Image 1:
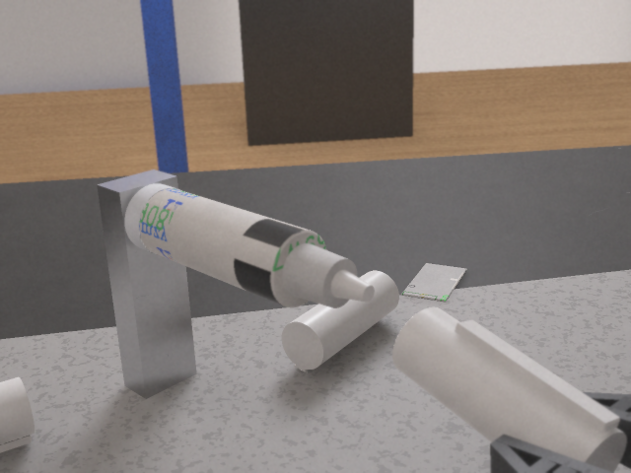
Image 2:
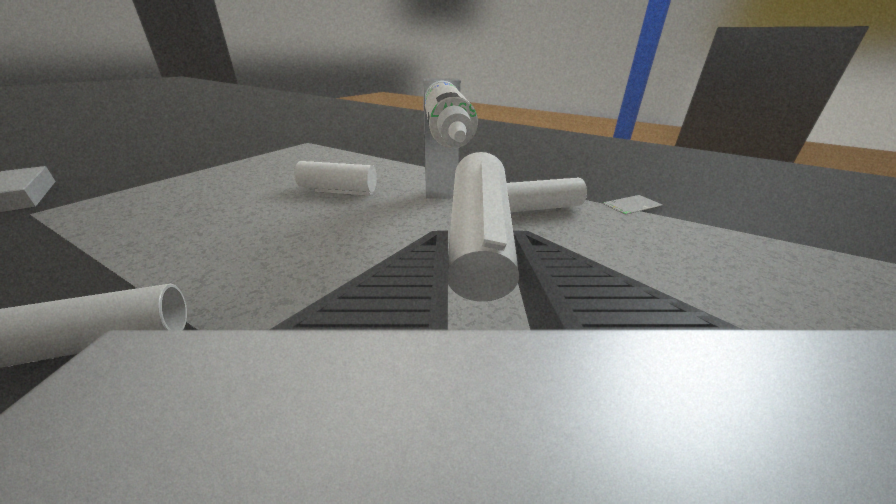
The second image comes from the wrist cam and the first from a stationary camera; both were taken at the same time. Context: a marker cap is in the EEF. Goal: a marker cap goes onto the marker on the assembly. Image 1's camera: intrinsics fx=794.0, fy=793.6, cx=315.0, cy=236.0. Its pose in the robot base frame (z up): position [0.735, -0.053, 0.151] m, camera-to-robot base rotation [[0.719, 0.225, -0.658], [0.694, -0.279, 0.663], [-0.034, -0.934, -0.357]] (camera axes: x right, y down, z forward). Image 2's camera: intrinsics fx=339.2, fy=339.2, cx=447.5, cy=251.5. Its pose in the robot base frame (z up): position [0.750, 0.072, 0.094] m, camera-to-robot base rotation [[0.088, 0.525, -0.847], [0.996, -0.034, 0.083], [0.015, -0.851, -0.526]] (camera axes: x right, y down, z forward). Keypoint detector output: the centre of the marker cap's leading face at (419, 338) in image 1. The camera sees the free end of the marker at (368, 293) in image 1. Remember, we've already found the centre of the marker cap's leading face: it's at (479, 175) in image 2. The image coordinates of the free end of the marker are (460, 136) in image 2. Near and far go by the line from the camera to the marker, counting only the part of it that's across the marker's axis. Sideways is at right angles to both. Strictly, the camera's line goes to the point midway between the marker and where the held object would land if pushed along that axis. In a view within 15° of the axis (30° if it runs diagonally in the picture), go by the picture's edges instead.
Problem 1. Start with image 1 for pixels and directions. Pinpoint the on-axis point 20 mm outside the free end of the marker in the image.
(431, 316)
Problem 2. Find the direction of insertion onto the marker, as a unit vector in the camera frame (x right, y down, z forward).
[-0.72, -0.23, 0.66]
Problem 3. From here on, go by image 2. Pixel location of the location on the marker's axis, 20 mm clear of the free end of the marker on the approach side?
(466, 149)
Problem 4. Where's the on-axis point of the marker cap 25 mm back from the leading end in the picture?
(480, 212)
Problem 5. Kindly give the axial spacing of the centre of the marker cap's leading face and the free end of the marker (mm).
11.3
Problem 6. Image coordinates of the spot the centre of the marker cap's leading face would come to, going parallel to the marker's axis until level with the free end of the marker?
(475, 166)
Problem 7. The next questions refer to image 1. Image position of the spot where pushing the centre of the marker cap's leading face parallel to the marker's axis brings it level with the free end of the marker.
(385, 325)
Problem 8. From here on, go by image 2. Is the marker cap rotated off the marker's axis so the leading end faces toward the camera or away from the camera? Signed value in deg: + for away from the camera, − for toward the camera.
-5
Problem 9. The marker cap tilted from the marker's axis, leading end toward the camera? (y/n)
yes
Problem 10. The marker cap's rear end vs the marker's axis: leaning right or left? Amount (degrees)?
12° left
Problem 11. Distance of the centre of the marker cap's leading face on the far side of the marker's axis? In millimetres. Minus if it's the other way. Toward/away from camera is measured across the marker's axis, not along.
13.9
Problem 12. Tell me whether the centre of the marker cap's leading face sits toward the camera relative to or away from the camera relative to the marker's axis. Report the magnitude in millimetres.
13.9 mm away
